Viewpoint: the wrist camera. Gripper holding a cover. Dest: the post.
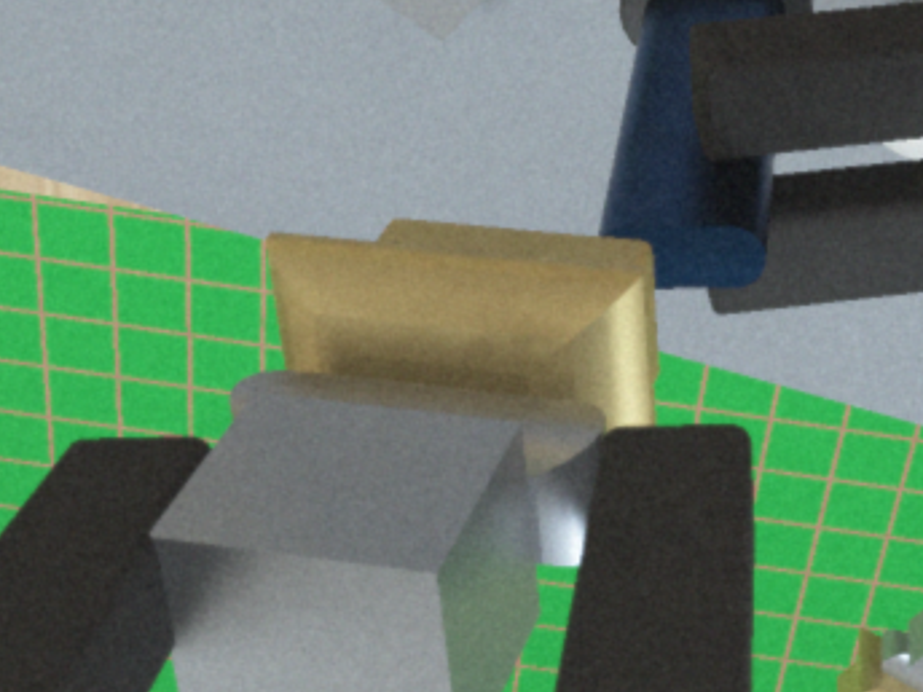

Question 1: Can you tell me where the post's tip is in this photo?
(680, 258)
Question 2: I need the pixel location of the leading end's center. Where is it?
(525, 296)
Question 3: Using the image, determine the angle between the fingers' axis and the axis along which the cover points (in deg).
19°
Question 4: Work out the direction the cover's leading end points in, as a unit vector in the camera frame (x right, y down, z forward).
[0.25, -0.52, 0.82]
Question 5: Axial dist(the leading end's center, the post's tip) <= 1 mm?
No
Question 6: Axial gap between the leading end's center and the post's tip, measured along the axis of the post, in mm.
21.4 mm
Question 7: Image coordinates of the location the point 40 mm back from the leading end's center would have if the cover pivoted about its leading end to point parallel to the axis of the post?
(445, 618)
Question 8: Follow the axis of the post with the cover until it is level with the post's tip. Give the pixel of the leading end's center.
(557, 168)
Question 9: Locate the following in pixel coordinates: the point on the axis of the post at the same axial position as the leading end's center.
(660, 392)
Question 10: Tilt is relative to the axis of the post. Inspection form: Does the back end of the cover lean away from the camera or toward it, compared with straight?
The back end leans 2° away from the camera.
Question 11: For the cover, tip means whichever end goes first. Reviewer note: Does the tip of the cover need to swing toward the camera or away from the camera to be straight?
The tip needs to swing 2° away from the camera.
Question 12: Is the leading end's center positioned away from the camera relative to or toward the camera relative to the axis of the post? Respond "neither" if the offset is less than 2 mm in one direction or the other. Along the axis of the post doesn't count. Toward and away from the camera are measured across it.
Toward
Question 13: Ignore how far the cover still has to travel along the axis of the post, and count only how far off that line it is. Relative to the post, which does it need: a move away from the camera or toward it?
away
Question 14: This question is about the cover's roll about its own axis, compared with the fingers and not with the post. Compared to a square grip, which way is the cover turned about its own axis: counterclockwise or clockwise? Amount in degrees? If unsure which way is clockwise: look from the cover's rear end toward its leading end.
0°
